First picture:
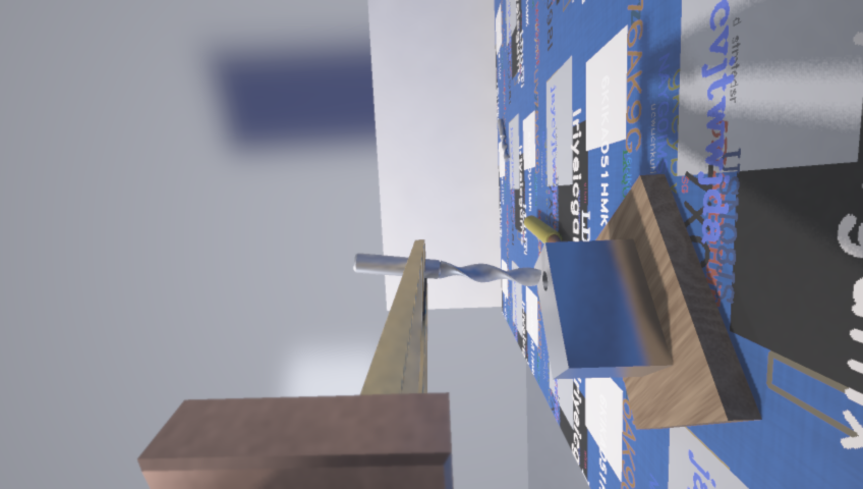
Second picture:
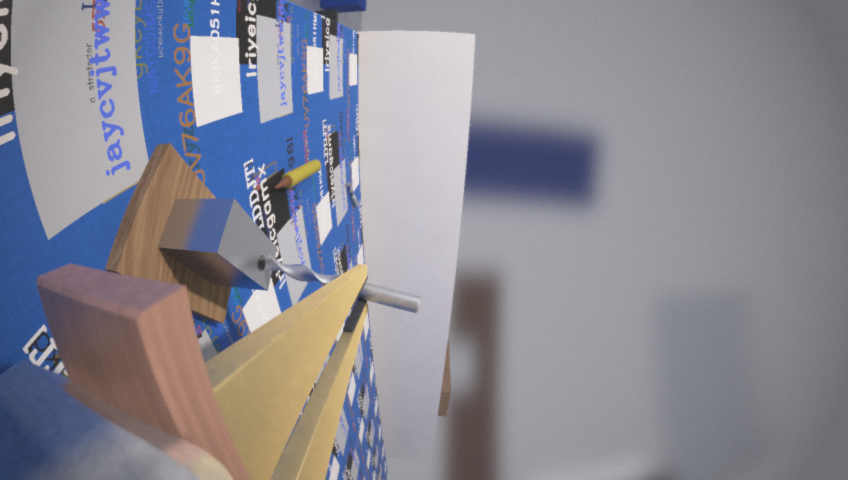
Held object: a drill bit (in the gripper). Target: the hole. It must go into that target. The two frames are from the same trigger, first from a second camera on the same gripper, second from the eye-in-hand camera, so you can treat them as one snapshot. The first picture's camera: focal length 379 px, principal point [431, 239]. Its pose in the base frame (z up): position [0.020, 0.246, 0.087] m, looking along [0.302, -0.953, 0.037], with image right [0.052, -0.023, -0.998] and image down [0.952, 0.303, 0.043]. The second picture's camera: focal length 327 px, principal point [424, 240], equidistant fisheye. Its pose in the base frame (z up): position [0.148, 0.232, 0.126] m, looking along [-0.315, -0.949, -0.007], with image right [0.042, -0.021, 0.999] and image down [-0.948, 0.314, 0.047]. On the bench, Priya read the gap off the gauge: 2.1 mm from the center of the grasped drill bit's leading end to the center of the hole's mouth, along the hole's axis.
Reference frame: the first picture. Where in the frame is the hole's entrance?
[545, 281]

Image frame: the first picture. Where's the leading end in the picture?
[538, 277]

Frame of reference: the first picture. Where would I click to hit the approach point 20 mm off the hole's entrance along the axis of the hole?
[497, 282]

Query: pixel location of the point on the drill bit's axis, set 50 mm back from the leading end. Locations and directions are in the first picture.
[423, 268]

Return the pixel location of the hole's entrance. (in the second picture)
[261, 263]

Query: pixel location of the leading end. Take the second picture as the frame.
[267, 262]

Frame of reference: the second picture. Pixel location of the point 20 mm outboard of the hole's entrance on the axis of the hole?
[297, 266]

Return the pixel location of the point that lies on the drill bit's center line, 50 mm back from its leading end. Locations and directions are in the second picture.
[360, 289]

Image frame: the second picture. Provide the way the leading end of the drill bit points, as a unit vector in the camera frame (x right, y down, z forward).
[-0.97, -0.24, 0.04]

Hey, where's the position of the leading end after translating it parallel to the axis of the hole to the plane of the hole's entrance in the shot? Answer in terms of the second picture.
[264, 262]

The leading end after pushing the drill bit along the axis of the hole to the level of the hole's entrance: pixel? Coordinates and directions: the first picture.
[543, 277]

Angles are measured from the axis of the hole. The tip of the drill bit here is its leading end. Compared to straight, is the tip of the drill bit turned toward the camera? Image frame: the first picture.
No

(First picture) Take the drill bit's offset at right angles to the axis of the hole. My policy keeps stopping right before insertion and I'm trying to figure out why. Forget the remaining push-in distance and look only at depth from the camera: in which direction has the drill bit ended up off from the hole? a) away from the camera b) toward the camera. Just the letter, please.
a

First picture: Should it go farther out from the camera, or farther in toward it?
Farther in toward the camera, 2.6 mm.

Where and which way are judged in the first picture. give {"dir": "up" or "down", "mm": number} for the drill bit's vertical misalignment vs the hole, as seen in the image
{"dir": "up", "mm": 1.6}

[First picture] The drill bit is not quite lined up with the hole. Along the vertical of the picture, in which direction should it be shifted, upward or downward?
Downward

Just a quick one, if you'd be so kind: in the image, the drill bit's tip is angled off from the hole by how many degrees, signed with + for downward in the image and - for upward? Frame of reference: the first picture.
+7°

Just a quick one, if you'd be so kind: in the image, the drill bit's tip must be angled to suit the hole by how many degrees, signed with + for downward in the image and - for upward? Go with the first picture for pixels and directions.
-7°

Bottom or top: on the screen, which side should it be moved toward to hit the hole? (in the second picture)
bottom
